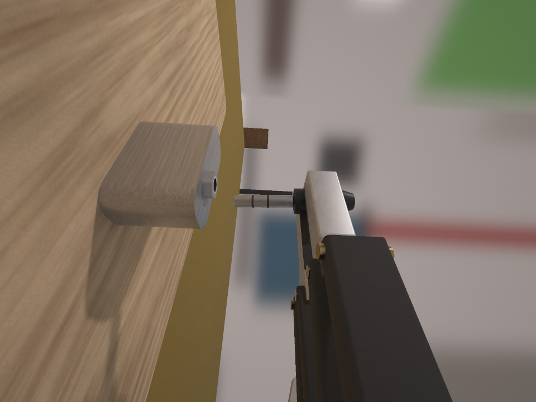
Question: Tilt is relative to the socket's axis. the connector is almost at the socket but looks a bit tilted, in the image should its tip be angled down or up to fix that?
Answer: its tip should be angled up.

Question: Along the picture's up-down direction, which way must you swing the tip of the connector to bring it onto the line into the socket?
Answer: Upward

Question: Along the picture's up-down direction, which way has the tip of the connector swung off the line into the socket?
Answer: Downward

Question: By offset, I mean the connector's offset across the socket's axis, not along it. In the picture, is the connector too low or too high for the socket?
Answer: It's too low in the picture.
